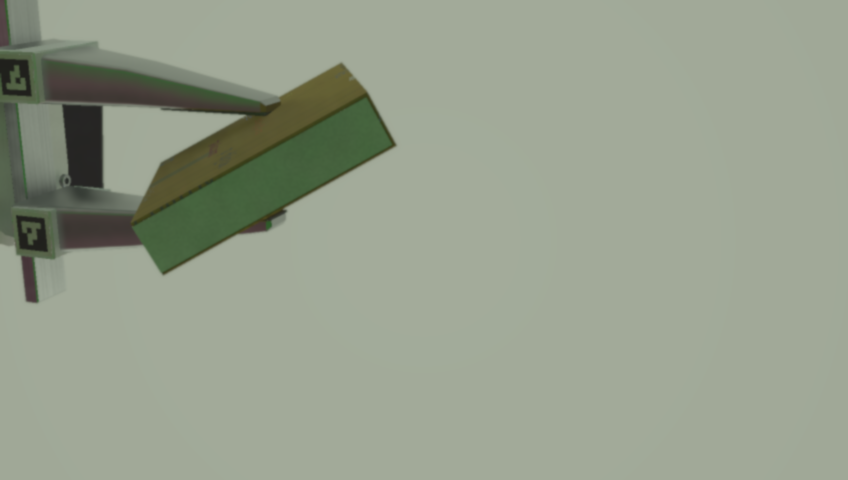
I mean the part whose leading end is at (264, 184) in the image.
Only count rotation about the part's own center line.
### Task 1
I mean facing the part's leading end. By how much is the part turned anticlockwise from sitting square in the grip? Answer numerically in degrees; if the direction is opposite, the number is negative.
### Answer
+27
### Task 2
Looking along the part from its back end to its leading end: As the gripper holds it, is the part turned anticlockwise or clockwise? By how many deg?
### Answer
clockwise, 27°
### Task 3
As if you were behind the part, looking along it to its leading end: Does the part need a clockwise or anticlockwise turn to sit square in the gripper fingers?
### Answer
anticlockwise
